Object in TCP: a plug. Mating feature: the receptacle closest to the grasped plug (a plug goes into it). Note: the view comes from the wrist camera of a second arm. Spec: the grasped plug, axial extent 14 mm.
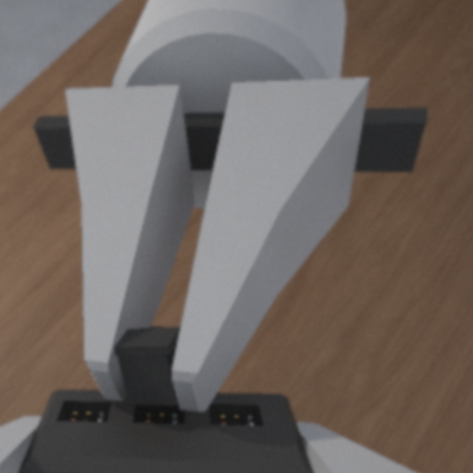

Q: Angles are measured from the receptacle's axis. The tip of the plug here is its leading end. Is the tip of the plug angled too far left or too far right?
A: Too far right

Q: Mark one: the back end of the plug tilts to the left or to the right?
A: left

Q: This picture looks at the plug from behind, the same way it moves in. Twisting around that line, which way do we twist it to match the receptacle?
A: Counterclockwise.

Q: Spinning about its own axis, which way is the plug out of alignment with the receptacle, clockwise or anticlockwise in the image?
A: It's out clockwise.
